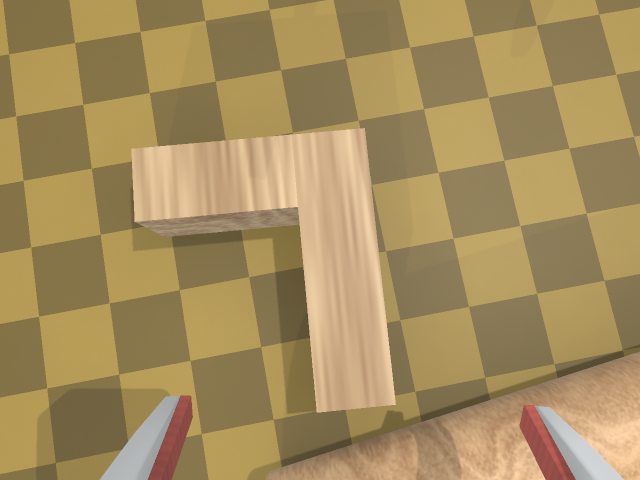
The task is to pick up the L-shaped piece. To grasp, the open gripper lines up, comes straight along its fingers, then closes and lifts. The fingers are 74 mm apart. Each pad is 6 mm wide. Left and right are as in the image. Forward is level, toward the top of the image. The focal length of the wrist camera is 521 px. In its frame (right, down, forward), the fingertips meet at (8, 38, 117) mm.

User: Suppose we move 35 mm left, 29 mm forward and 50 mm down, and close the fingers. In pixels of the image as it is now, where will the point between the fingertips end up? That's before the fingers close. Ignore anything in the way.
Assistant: (235, 290)

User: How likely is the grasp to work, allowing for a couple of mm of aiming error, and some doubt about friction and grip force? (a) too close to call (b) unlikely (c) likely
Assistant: b

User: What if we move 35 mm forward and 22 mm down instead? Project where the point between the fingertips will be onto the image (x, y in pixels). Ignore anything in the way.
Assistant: (349, 263)

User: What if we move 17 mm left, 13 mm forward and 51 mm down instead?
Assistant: (292, 339)
